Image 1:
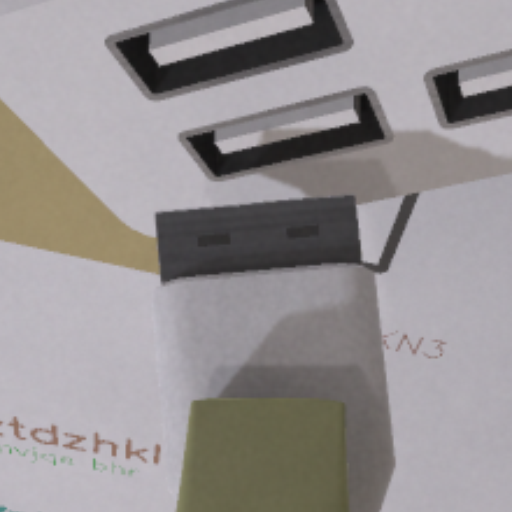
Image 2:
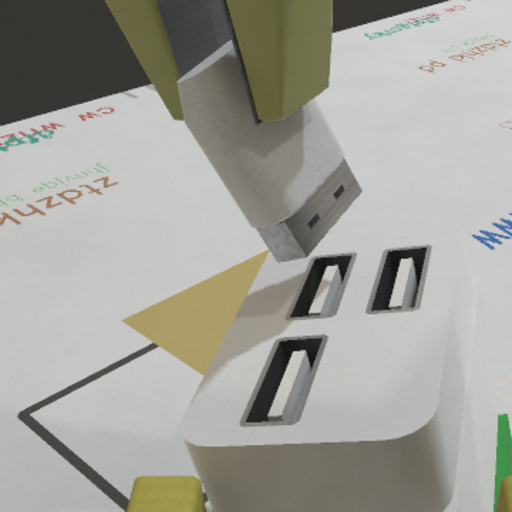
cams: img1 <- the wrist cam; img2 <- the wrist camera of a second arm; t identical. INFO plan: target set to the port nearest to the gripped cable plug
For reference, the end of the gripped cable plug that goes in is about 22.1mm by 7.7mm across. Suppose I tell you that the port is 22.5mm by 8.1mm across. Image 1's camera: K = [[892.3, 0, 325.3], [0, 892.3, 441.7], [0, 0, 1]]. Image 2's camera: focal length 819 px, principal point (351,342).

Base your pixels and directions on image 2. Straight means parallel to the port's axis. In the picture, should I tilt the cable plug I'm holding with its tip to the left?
Yes
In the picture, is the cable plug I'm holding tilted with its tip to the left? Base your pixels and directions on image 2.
No
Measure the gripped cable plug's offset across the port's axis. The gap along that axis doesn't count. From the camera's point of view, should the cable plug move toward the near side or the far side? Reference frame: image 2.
Toward the near side.
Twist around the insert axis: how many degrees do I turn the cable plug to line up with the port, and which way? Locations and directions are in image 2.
21°, counterclockwise
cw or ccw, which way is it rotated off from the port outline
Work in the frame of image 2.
cw
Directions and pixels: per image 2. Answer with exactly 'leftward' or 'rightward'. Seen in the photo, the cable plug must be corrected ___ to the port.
leftward
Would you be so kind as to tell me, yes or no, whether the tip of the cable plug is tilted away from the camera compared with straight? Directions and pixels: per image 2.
No
